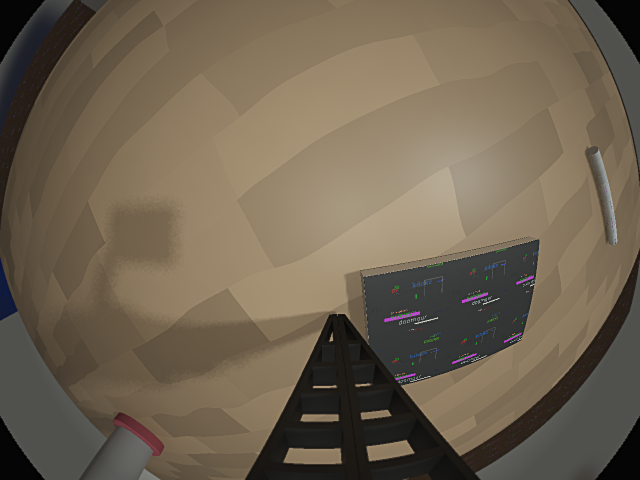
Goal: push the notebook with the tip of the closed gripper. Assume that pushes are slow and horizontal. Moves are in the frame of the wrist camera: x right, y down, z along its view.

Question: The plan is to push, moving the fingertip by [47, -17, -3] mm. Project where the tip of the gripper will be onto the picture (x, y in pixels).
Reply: [418, 290]

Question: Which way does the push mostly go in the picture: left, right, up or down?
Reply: right

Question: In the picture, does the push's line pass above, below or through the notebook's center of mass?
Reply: Above it

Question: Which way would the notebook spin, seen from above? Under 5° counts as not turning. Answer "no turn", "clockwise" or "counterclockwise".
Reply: clockwise
